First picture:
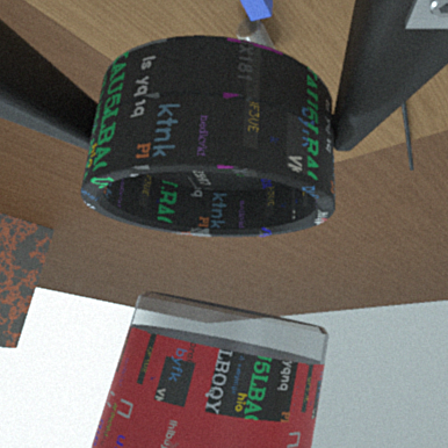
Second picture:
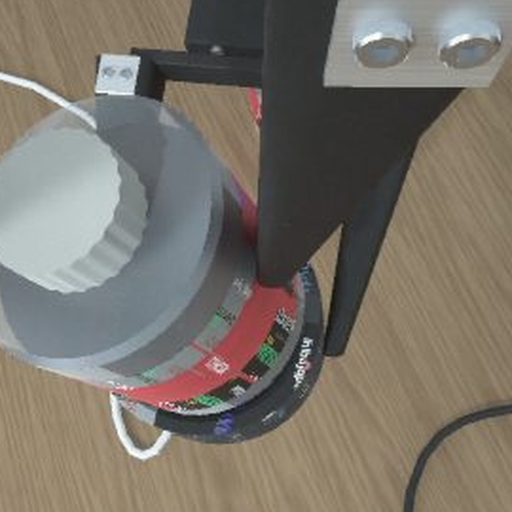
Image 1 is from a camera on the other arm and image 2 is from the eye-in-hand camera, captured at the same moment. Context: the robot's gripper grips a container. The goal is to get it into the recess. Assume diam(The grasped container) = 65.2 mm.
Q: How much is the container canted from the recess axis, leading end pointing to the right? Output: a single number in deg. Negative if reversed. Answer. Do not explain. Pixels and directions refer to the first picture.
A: 11

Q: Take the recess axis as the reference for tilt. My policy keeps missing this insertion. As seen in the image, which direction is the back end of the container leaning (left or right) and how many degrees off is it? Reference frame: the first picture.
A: Left, 11 degrees

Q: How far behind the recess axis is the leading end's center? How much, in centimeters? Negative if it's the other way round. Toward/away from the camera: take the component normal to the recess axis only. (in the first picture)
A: 0.49

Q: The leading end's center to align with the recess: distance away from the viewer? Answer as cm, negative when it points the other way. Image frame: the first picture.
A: -0.49

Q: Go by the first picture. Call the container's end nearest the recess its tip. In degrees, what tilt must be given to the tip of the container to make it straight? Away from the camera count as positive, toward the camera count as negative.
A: +3°

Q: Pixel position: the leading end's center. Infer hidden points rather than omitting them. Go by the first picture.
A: [237, 309]

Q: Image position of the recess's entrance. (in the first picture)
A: [214, 210]

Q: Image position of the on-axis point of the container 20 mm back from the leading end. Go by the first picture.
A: [222, 372]

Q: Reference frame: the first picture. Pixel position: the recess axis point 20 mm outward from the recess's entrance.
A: [210, 267]

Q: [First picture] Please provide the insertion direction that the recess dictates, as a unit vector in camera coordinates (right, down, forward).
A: [0.00, -0.93, 0.37]

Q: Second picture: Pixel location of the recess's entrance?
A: [202, 315]

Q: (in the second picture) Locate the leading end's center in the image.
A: [205, 312]

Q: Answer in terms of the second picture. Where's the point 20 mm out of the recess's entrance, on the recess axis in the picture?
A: [191, 299]

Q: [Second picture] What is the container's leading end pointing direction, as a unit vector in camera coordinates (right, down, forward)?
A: [0.32, 0.26, 0.91]

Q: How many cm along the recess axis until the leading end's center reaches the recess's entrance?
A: 3.35 cm

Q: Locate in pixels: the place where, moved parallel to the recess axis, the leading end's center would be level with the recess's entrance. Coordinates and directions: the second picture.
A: [223, 336]

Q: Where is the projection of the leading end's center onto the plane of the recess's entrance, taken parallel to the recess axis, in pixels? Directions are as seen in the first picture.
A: [242, 215]

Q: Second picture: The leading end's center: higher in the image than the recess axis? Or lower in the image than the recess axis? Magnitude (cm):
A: 0.82 cm lower

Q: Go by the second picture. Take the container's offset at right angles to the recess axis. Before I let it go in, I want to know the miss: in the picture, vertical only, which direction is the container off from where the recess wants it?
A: Down

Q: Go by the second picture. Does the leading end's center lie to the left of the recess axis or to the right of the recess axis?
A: right

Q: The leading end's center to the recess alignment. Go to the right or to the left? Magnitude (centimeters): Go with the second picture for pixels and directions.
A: 0.77 cm left
